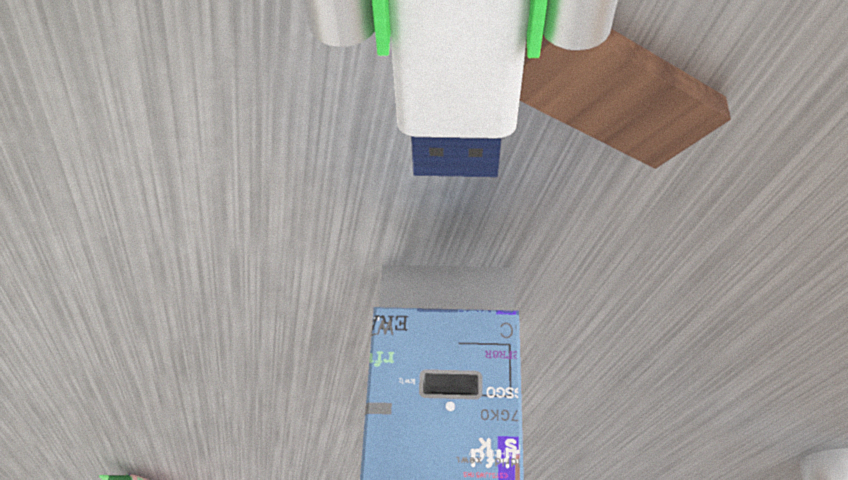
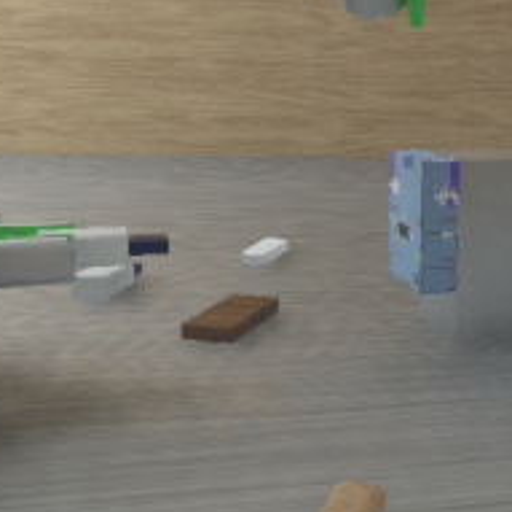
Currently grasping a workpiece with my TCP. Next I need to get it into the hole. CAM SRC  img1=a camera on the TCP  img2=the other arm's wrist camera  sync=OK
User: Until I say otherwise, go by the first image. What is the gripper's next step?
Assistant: It's lined up and straight, so guide it straight in.

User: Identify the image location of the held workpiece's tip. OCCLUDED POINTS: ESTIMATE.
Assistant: (455, 164)

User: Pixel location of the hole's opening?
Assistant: (450, 384)

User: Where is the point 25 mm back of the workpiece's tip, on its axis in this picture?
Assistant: (458, 32)

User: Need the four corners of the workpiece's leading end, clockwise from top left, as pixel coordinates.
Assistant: (414, 151), (497, 153), (498, 178), (412, 176)

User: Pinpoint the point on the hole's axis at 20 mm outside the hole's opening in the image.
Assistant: (451, 348)

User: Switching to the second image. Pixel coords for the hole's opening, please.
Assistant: (403, 230)

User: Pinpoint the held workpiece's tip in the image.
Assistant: (167, 243)

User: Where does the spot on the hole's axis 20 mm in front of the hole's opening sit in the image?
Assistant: (351, 233)

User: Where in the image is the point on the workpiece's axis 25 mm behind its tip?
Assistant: (83, 248)

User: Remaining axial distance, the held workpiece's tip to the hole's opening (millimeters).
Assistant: 82 mm

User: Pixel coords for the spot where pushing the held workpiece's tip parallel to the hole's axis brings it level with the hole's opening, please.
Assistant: (403, 231)

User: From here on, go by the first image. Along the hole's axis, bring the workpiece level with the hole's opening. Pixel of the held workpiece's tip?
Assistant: (450, 383)
